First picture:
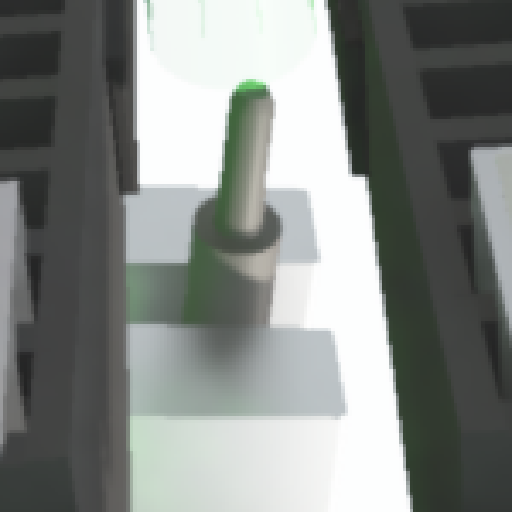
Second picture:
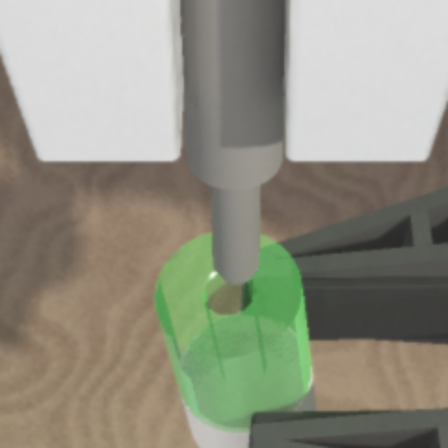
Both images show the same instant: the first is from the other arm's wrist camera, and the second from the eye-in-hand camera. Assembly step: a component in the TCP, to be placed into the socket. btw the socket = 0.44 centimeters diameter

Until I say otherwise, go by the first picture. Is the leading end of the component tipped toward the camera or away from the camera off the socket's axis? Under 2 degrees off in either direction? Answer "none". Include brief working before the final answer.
Leading end at (253, 89)
20 mm back along its center line: (230, 281)
If it were straight, that would be at (266, 263)
The difference has a component of 18.1 px toward the camera
At about 9.49 px/mm, that's 18.1 / 9.49 = 1.9 mm
Its rear end leans asin(1.9 / 20) = 5° that way, so its leading end points away from the camera
So: Away

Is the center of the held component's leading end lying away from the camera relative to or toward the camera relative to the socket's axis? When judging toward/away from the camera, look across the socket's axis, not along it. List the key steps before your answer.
The first picture: leading end at (253, 89), socket at (232, 31)
The second picture: leading end at (236, 272), socket at (228, 291)
Let g be the gap along the axis, d the offset away from the first picture's camera, and s the offset to the right in the first picture
s ≈ 1.3 mm
In the first picture it looks 4.5 mm out along the axis: 0.73 g - 0.68 d = 4.5
In the second picture it looks 1.0 mm across the axis (right is positive): -0.99 d - 0.14 s = 1.0
Solving: g = 5.1 mm, d = -1.2 mm
So: Toward

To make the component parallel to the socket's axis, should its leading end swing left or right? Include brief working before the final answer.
Leading end at (253, 89)
20 mm back along its center line: (230, 281)
If it were straight, that would be at (266, 263)
The difference has a component of 36.8 px left
At about 12.29 px/mm, that's 36.8 / 12.29 = 3.0 mm
Its rear end leans asin(3.0 / 20) = 9° that way, so its leading end points right
So: Left
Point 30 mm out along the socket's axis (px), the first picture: (252, 293)
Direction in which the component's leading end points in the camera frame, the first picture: [0.06, -0.84, -0.54]
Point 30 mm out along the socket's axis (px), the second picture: (182, 70)
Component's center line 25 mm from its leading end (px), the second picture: (233, 41)
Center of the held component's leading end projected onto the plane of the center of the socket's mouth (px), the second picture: (242, 303)
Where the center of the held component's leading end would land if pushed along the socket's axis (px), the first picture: (250, 40)
